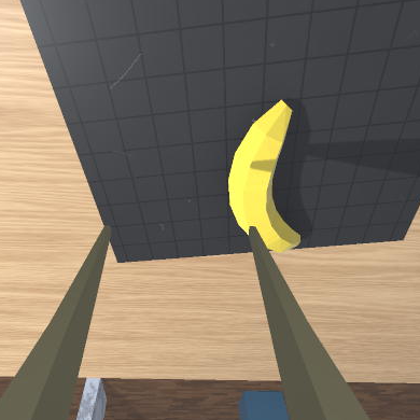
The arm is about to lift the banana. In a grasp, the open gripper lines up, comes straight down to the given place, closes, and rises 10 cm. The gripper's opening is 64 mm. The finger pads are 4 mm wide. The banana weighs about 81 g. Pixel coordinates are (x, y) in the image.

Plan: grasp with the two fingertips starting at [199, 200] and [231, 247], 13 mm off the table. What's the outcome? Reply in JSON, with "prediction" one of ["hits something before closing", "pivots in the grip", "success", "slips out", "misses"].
{"prediction": "misses"}
